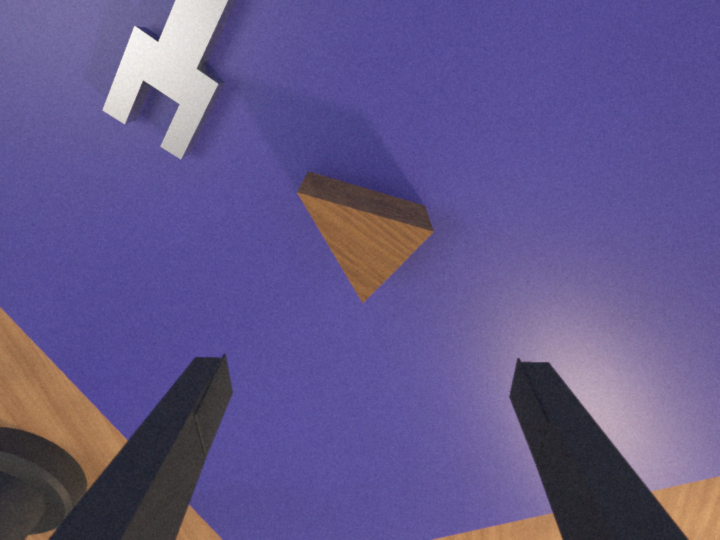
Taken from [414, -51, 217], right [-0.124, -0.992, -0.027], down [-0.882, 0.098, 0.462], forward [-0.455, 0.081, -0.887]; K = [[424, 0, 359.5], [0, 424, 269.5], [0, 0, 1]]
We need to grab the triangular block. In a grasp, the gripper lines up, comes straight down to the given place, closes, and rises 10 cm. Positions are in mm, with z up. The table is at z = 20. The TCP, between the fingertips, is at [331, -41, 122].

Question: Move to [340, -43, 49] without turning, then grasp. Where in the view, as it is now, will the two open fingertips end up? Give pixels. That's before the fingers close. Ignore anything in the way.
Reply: [278, 241] and [468, 243]

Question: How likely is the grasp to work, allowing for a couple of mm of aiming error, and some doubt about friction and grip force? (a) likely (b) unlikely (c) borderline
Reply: c
